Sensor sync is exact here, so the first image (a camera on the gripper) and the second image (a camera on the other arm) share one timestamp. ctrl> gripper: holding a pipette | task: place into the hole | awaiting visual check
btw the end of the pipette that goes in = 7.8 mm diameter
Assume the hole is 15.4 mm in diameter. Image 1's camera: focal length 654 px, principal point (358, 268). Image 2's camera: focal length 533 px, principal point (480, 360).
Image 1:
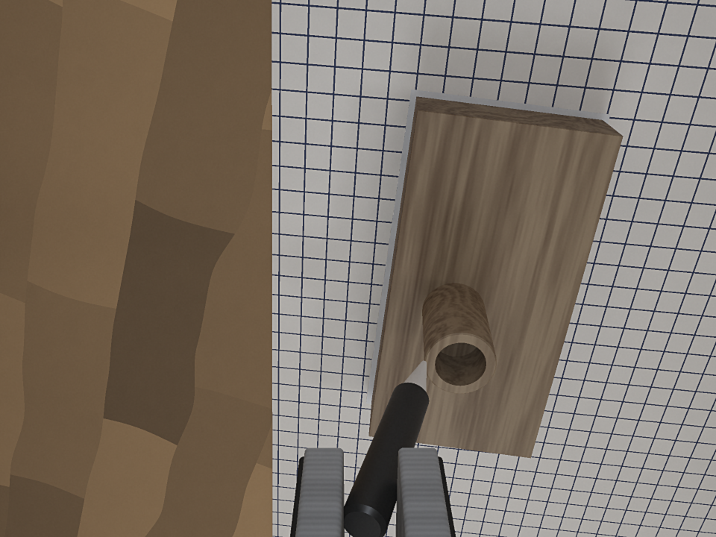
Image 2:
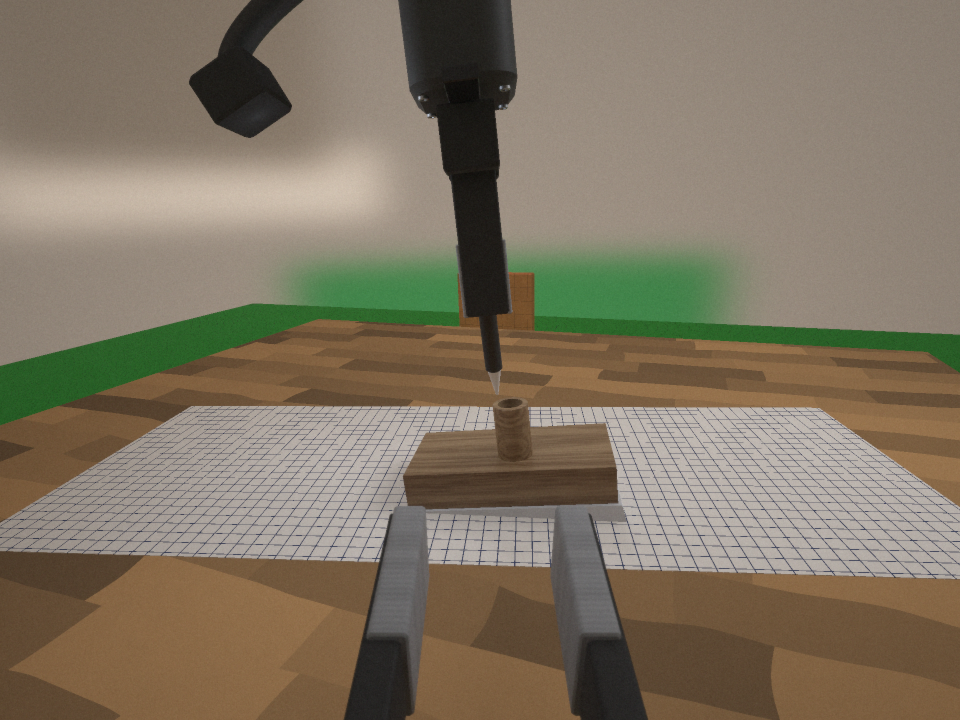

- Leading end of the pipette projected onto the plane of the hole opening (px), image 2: (499, 411)

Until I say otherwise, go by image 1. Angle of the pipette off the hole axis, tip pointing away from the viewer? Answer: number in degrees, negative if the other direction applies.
2.0

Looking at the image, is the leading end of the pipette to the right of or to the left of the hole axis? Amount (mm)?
Left, 11 mm
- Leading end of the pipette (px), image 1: (424, 363)
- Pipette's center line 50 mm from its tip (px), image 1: (378, 482)
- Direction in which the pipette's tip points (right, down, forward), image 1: [0.29, -0.40, 0.87]
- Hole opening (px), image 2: (510, 403)
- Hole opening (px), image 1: (460, 364)
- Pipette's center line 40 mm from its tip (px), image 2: (489, 332)
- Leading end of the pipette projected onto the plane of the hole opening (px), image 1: (423, 343)
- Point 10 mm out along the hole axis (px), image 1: (463, 383)

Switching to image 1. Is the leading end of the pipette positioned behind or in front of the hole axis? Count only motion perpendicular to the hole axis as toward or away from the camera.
In front
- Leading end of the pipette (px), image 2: (497, 394)
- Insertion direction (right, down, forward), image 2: [0.11, 0.96, 0.27]
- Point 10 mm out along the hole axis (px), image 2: (508, 387)

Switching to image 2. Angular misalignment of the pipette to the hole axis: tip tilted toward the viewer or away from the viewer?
Away
